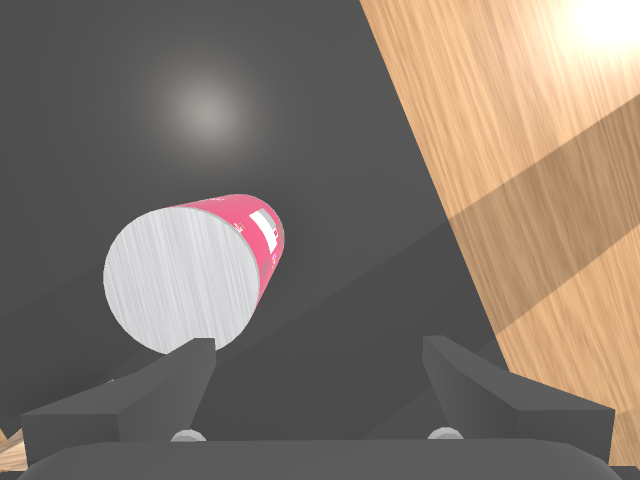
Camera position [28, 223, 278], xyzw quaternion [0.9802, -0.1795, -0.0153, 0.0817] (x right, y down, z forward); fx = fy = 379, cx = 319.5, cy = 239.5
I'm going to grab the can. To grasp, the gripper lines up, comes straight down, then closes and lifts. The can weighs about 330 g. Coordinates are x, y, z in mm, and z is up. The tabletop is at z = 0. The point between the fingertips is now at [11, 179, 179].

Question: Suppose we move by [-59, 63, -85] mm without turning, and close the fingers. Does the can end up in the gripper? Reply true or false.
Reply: false

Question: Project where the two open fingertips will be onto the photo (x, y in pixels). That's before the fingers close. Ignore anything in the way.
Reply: [100, 198] and [219, 196]

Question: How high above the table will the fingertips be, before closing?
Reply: 93 mm

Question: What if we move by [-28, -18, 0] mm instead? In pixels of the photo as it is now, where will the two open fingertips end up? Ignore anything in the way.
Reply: [152, 436] and [351, 434]

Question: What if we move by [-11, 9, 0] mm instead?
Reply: [165, 335] and [373, 333]
